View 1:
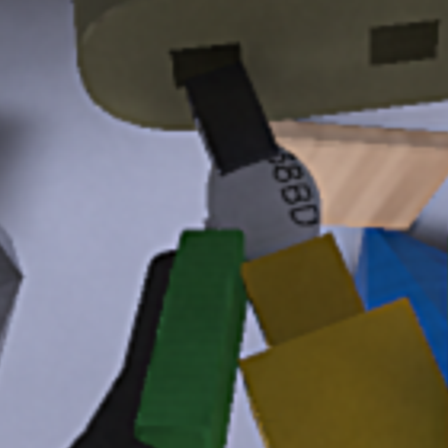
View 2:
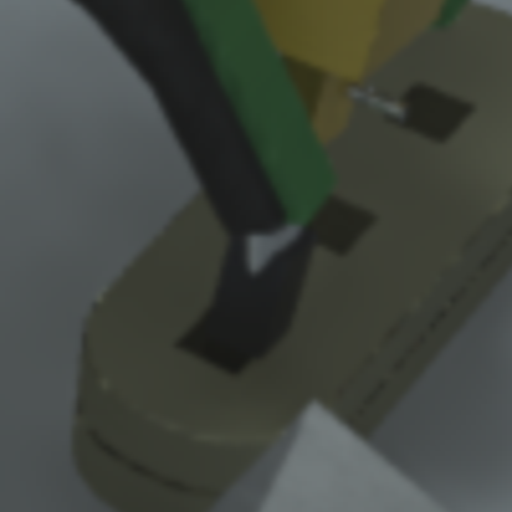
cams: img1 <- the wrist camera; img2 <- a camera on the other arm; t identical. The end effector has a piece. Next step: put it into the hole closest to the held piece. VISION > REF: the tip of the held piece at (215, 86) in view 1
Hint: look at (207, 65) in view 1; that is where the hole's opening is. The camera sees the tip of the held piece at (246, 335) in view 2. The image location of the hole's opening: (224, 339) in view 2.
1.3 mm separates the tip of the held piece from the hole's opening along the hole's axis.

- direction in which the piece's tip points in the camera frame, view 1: [-0.38, -0.81, 0.45]
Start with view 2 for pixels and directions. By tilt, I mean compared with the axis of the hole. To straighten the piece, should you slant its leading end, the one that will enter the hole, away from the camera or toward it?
away
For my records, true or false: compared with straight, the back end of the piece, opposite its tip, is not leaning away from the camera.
False
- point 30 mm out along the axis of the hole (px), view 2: (268, 88)
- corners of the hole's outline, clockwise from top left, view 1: (168, 50), (240, 42), (244, 80), (175, 88)
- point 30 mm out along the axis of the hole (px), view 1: (238, 338)
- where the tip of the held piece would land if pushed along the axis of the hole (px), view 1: (214, 75)
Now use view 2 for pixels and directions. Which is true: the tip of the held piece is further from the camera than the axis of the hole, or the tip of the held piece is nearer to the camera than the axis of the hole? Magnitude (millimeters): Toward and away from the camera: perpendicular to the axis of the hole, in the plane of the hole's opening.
0.3 mm nearer
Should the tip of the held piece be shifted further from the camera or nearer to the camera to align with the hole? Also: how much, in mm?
0.3 mm further
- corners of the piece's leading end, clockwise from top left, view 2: (202, 335), (232, 309), (288, 334), (260, 361)
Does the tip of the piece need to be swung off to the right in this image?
Yes.
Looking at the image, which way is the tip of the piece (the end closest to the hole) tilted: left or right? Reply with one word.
left
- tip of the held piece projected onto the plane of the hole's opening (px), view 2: (244, 344)
